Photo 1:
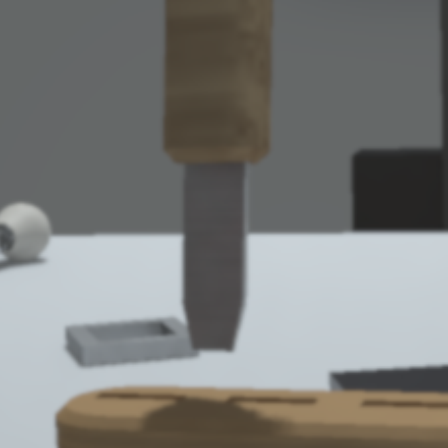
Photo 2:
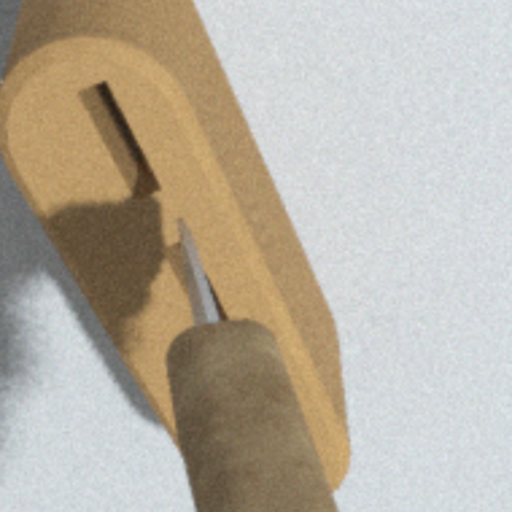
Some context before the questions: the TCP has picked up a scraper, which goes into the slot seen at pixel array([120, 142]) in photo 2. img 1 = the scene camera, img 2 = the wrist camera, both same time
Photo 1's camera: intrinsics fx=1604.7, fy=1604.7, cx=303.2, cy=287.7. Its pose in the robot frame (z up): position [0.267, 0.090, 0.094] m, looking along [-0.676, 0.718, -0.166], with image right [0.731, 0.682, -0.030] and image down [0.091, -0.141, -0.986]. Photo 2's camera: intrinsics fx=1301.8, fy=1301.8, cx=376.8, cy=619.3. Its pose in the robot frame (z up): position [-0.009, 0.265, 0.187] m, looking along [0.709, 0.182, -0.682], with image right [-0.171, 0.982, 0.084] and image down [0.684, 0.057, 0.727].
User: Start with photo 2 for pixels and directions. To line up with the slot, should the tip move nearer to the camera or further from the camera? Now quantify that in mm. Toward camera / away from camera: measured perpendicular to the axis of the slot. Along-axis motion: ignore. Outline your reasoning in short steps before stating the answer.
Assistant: Photo 2: tip at [182, 247], slot at [120, 142]
Photo 1: tip at [213, 351], slot at [140, 396]
Let g be the gap along the axis, d the offset away from photo 2's camera, and s the offset to the right in photo 2
s ≈ 8.4 mm
In photo 2 it looks 10.9 mm out along the axis: 0.45 g + 0.89 d - 0.05 s = 10.9
In photo 1 it looks 6.8 mm out along the axis: 0.97 g - 0.17 d + 0.15 s = 6.8
Solving: g = 7.3 mm, d = 9.0 mm
=> 9.0 mm nearer
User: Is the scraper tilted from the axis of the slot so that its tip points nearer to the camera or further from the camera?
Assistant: further
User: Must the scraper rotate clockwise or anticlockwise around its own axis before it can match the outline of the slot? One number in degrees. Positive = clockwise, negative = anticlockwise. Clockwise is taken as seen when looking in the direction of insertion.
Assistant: -18
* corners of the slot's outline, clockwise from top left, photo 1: [93, 397], [102, 392], [187, 394], [180, 400]
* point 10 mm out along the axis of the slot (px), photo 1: [138, 337]
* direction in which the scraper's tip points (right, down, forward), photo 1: [-0.02, 1.00, 0.00]
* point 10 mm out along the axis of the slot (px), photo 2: [116, 183]
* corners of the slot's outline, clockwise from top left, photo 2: [76, 91], [106, 80], [162, 189], [134, 200]
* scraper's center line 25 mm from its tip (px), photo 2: [214, 352]
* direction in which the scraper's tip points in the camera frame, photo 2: [-0.25, -0.67, 0.70]
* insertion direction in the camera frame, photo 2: [-0.08, -0.73, 0.68]
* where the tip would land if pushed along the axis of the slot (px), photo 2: [184, 217]
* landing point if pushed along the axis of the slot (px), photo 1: [214, 394]
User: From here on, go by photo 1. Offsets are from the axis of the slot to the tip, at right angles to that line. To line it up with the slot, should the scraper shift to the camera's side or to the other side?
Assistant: the other side
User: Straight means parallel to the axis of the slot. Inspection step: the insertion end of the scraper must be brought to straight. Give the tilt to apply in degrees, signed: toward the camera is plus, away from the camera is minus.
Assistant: -9°
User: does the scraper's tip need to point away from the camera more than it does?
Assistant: yes
